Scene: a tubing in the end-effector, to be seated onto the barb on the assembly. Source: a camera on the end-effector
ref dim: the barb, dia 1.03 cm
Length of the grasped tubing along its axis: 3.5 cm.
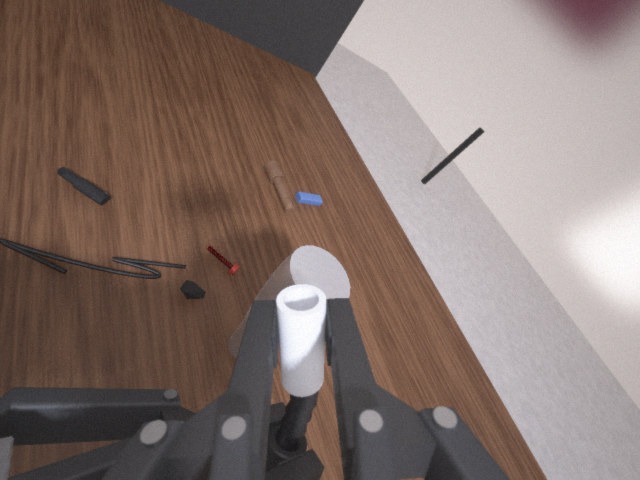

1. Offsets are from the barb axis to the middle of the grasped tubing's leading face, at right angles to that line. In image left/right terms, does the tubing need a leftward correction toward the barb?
No
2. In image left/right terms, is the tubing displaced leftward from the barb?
Yes
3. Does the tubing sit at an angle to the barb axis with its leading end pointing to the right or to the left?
right
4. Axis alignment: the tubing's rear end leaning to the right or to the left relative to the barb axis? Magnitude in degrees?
14 degrees left
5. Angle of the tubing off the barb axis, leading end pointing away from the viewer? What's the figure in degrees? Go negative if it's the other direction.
17
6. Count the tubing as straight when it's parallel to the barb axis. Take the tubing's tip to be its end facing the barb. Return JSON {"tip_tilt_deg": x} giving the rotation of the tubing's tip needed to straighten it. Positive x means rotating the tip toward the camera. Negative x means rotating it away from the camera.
{"tip_tilt_deg": 17}
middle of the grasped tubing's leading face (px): [302, 378]
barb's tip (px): [308, 385]
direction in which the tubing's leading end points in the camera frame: [-0.02, 0.88, 0.48]
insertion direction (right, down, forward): [-0.31, 0.92, 0.25]
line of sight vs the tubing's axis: 38 degrees
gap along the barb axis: 0.28 cm
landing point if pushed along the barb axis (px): [300, 384]
